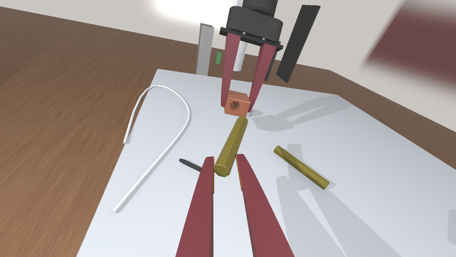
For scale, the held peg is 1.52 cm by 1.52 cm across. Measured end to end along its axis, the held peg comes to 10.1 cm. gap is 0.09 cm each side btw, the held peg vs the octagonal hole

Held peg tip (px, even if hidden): (242, 120)
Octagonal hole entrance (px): (234, 106)
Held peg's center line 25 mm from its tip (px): (238, 129)
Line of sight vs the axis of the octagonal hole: 24 degrees
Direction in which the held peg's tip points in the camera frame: [0.27, -0.50, 0.82]

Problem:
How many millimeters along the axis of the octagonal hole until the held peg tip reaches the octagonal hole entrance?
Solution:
Can't tell exactly at this size: roughly 54 to 85 mm. A closer look would settle it.
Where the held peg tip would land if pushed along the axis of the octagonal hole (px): (237, 104)
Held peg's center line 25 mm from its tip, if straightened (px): (245, 130)

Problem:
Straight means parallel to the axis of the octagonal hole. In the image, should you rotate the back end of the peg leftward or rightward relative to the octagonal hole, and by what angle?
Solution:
Rightward, 19°

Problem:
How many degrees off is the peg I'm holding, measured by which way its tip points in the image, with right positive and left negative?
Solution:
19°
